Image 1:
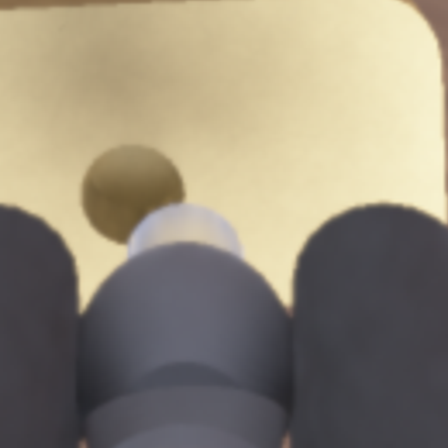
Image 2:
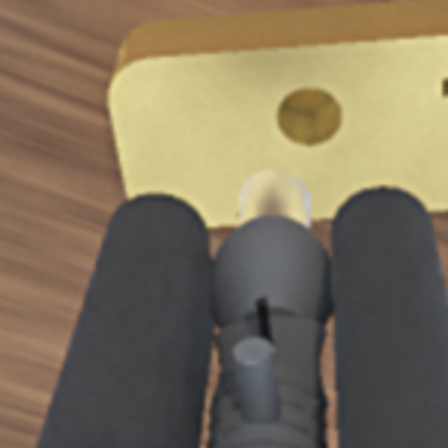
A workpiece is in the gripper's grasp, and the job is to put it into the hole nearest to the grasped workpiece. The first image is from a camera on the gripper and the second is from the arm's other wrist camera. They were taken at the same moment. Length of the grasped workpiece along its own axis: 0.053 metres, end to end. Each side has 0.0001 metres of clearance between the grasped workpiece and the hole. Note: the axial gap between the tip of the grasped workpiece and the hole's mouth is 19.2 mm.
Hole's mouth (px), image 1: [132, 195]
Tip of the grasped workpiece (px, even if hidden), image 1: [185, 258]
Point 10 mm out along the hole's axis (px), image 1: [129, 234]
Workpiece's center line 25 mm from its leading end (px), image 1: [185, 402]
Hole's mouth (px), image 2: [309, 117]
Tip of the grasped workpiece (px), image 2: [274, 198]
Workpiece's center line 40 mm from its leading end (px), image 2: [268, 406]
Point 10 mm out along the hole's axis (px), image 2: [310, 152]
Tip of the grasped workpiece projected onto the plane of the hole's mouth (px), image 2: [276, 126]
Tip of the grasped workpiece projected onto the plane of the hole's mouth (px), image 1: [185, 181]
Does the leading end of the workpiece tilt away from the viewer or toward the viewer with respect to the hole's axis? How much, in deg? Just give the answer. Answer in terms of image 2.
0°
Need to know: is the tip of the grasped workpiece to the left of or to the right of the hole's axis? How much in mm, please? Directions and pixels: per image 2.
Left, 5 mm
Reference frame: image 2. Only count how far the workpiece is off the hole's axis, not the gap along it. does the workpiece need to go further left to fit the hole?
no
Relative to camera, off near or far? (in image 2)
Far
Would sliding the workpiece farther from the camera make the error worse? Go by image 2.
Yes
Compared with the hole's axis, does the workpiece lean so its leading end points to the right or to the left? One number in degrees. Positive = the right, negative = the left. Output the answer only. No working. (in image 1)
0
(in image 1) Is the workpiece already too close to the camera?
Yes
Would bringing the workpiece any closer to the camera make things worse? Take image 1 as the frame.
Yes
